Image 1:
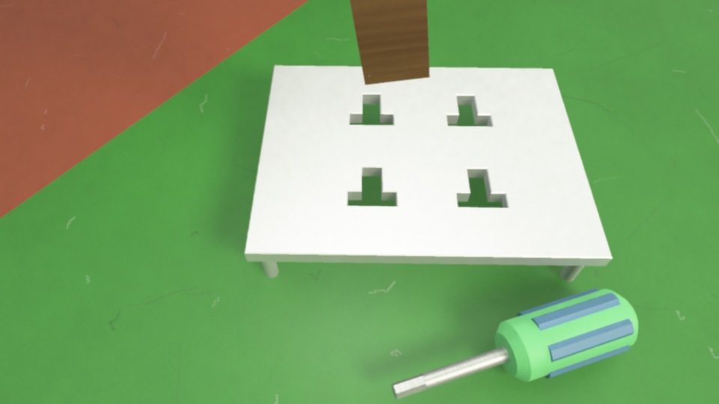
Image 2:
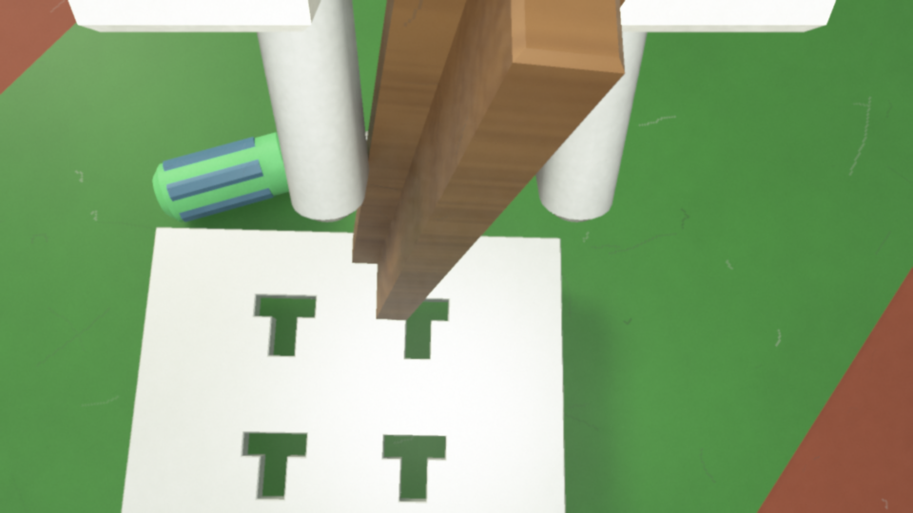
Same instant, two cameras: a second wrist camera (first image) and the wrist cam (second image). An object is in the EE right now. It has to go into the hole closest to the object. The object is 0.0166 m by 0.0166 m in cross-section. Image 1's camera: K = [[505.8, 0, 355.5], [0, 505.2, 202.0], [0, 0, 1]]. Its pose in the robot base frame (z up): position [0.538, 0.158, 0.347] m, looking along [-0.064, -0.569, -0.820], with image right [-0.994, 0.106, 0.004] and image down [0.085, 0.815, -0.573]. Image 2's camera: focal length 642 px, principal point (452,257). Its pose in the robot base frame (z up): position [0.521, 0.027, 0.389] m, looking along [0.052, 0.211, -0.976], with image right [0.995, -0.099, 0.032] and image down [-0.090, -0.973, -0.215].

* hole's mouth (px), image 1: (372,185)
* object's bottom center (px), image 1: (395,61)
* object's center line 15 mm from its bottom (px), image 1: (390,12)
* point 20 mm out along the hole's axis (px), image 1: (373,149)
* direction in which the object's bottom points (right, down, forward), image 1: [0.15, 0.55, 0.82]
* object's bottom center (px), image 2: (391,280)
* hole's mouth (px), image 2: (418,328)
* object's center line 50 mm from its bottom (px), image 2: (427,207)
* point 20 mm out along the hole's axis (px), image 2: (416,320)
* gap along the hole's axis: 60 mm
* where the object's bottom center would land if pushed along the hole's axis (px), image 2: (403,316)
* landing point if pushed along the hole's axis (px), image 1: (384,193)
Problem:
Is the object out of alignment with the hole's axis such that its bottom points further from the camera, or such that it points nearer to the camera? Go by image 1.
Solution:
further
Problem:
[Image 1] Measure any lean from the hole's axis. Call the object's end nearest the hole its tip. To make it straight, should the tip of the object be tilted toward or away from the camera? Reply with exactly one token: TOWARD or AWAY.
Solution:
TOWARD
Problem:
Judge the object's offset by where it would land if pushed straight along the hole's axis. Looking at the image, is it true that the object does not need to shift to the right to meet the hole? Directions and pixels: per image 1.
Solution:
Yes
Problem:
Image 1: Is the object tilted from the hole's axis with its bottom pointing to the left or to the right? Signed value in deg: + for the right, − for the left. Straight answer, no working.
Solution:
9
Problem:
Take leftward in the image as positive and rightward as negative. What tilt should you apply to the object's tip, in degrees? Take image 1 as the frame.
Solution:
9°
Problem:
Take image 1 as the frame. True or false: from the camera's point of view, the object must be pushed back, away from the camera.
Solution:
True
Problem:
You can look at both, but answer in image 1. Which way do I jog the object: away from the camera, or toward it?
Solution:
away
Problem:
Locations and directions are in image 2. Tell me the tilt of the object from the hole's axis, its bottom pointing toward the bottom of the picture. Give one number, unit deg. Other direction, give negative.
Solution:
1
